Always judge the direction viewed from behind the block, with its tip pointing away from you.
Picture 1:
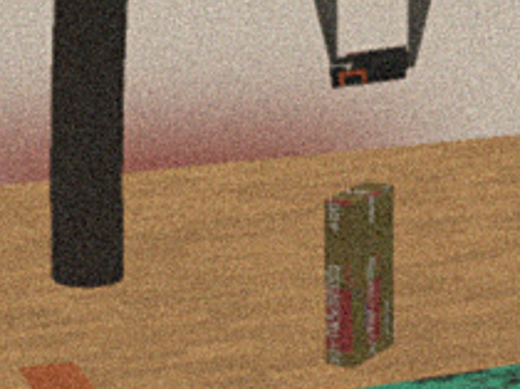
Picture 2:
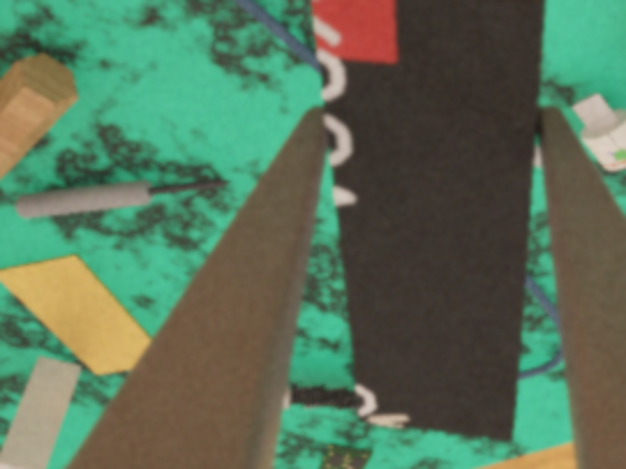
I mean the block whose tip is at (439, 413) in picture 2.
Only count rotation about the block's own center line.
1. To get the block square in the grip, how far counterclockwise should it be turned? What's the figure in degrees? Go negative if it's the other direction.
8.3

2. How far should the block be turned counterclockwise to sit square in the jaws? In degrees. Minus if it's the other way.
8.3
